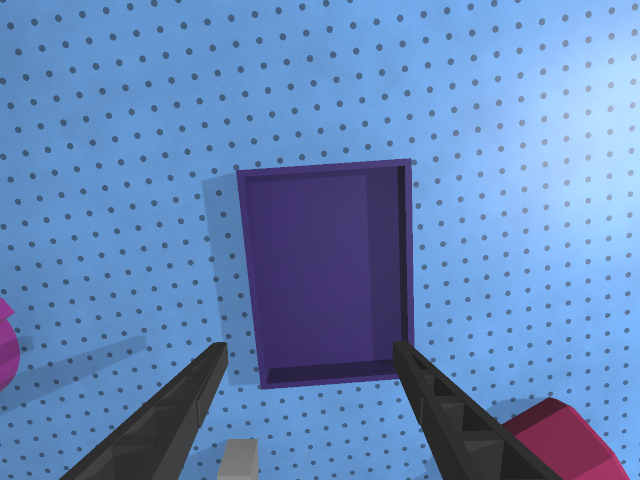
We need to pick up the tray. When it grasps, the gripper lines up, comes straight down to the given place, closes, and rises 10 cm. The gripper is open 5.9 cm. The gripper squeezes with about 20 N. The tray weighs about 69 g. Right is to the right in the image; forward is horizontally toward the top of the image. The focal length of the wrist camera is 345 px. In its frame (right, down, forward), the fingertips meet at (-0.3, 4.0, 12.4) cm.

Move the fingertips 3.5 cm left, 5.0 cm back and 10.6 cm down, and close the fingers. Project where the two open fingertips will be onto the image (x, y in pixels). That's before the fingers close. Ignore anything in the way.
(217, 340) and (303, 339)

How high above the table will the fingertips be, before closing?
0.5 cm

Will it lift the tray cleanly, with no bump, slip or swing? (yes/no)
yes
